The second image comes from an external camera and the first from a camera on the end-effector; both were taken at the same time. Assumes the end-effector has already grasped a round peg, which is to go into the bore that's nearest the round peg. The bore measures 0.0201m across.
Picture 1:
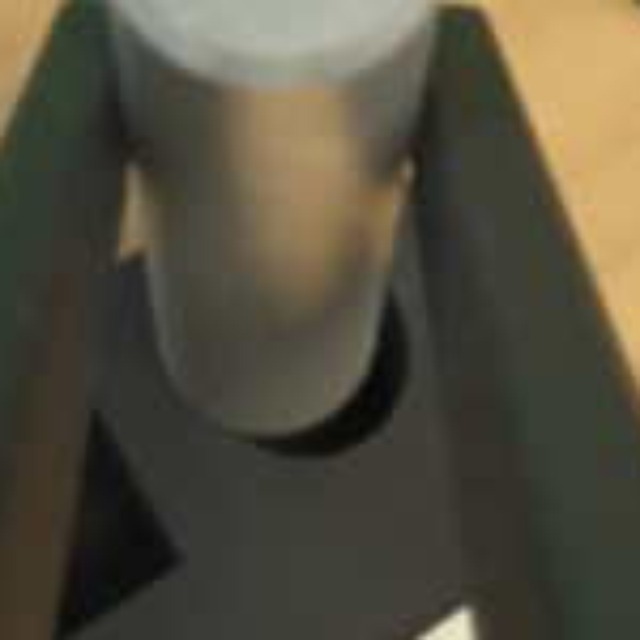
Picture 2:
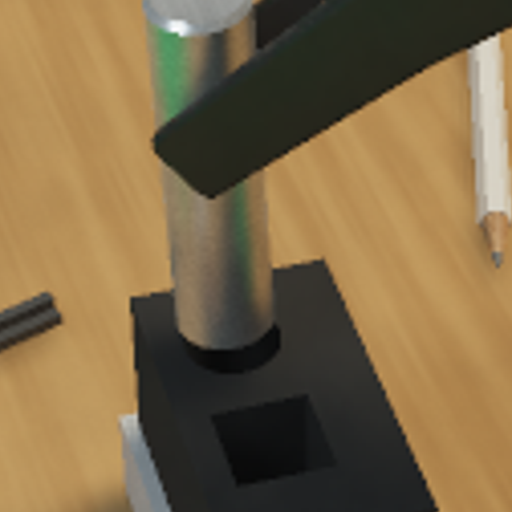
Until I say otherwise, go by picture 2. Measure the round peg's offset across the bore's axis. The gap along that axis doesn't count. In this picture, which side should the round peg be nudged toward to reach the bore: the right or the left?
It should be nudged toward the right.
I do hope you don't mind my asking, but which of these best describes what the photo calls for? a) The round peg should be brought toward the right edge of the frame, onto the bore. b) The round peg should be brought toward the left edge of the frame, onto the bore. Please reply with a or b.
a
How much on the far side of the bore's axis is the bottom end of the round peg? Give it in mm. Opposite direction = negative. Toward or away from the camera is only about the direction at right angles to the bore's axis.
-3.6
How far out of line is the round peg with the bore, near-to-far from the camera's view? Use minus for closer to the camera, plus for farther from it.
-3.6 mm
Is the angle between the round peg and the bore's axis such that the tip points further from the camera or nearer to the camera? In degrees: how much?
nearer, 1 degree
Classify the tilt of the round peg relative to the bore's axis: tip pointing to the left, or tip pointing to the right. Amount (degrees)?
right, 2 degrees
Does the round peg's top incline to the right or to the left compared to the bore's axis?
left
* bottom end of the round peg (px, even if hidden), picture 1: (266, 327)
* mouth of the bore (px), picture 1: (305, 350)
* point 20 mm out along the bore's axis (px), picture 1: (310, 294)
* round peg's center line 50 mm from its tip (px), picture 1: (270, 111)
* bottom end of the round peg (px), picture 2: (225, 320)
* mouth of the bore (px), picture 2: (232, 339)
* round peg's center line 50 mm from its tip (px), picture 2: (208, 120)
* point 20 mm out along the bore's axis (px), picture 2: (229, 265)
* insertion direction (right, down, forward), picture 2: [-0.01, 0.63, 0.77]
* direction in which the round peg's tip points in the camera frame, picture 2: [0.03, 0.64, 0.77]
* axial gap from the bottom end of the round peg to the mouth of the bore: 8.7 mm
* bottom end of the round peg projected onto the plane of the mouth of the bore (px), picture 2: (226, 351)
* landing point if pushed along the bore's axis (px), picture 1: (265, 350)
